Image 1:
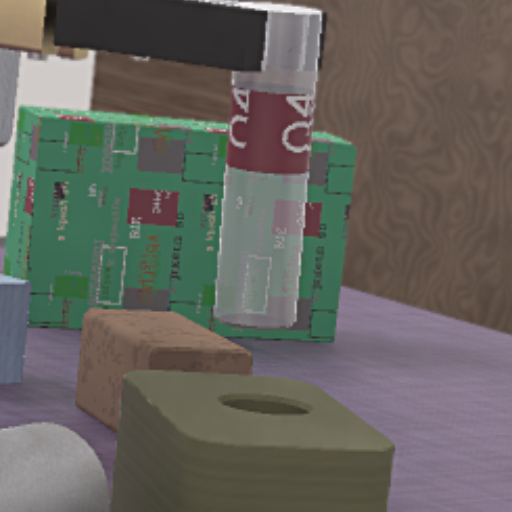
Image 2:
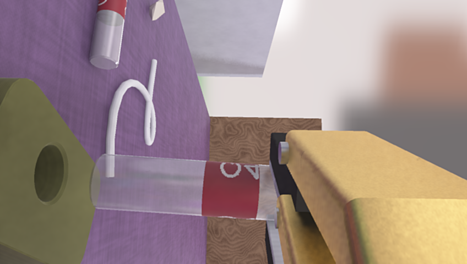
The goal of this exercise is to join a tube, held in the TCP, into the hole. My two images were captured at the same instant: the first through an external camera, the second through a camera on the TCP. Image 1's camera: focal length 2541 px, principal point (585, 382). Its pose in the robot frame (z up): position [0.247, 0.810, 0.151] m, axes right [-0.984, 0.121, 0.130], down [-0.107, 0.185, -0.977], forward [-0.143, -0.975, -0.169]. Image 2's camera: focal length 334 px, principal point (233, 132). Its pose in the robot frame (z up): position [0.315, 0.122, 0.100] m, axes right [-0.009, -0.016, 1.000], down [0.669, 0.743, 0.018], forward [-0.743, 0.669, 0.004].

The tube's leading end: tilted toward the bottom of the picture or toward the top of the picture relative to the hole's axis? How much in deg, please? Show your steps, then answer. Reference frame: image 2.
Leading end at (99, 180)
50 mm back along its center line: (241, 190)
If it were straight, that would be at (241, 183)
The difference has a component of 7.4 px toward the bottom of the picture
At about 2.87 px/mm, that's 7.4 / 2.87 = 2.6 mm
Its rear end leans asin(2.6 / 50) = 3° that way, so its leading end points toward the top of the picture
Answer: up, 3 degrees

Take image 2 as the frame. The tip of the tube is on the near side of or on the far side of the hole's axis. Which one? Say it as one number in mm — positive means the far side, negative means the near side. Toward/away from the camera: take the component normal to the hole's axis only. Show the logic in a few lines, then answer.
Image 2: leading end at (99, 180), hole at (52, 173)
Image 1: leading end at (254, 321), hole at (265, 404)
Let g be the gap along the axis, d the offset away from image 2's camera, and s the offset downward in image 2
s ≈ 2.4 mm
In image 2 it looks 14.6 mm out along the axis: 0.88 g + 0.47 d = 14.6
In image 1 it looks 19.0 mm out along the axis: 0.98 g - 0.15 d - 0.13 s = 19.0
Solving: g = 19.0 mm, d = -4.5 mm
Answer: -4.5

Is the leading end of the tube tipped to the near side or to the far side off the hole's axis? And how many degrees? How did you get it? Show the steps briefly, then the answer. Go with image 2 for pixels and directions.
If it were straight, the tube would be seen about 69° from end-on
It's seen about 70° from end-on
Its rear end leans 70 - 69 = 1° to the far side, so its leading end points to the near side
Answer: near side, 1 degree

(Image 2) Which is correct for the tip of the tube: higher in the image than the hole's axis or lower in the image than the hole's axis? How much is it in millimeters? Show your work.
Leading end at (99, 180), hole at (52, 173)
Gap along the axis ≈ 19.0 mm
Pushed straight in, it lands at (45, 179)
Its miss has a component of 6.9 px toward the bottom of the picture
Scale that way ≈ 2.82 px/mm
Offset = 6.9 / 2.82 = 2.4 mm
Answer: lower, 2.4 mm
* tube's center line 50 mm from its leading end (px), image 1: (271, 111)
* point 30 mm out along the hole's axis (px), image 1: (279, 279)
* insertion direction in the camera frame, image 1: [-0.13, 0.98, 0.17]
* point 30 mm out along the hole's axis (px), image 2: (135, 174)
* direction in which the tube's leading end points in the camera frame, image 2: [-1.00, -0.07, -0.02]
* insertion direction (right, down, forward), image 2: [-1.00, -0.02, 0.00]
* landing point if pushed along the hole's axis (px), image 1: (245, 400)
